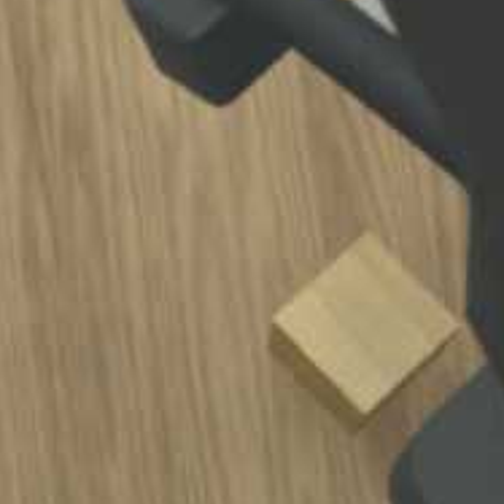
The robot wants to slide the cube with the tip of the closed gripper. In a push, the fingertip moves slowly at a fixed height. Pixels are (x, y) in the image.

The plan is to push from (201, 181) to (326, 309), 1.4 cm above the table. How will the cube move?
It slides along with almost no turn.
